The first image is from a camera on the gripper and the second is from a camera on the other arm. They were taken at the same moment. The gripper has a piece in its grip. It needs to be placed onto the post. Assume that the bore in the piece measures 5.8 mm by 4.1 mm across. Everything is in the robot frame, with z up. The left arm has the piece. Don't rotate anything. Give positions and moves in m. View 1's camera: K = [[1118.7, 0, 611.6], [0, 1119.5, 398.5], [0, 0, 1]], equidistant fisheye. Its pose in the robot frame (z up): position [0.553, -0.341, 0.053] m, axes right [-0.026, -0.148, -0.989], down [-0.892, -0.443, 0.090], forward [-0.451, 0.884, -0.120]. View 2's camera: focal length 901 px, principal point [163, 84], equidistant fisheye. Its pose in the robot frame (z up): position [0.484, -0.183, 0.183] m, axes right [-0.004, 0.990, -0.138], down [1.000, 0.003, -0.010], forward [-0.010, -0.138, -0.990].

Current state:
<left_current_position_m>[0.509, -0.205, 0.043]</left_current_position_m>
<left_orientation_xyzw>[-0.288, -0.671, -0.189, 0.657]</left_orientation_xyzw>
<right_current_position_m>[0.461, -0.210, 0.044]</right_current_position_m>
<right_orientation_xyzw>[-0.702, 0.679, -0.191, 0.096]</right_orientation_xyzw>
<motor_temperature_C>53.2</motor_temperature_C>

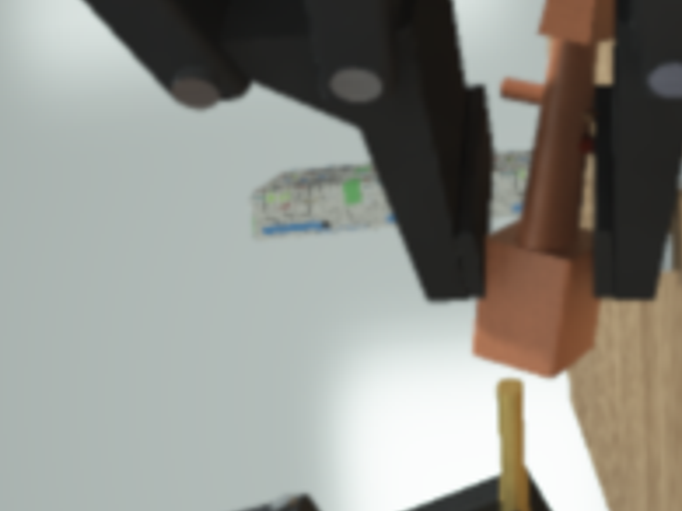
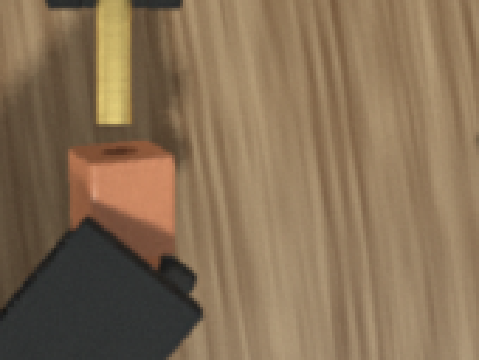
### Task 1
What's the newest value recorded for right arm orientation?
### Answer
[-0.702, 0.679, -0.191, 0.096]
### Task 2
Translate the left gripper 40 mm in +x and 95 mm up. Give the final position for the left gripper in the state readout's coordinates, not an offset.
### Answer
[0.549, -0.205, 0.138]
